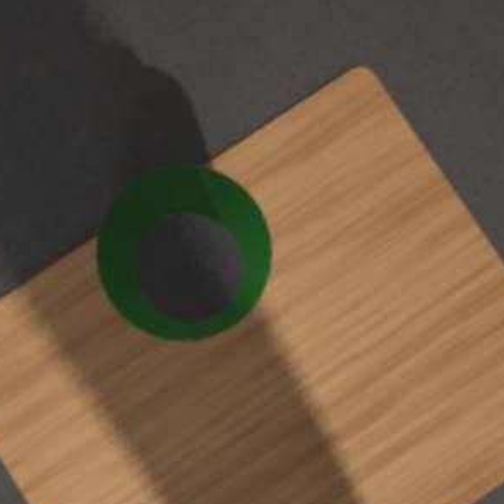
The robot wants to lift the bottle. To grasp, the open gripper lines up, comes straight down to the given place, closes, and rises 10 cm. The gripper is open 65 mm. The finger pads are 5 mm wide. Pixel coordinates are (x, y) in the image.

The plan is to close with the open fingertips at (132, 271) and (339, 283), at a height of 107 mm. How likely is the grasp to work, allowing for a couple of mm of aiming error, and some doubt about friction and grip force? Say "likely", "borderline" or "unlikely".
borderline
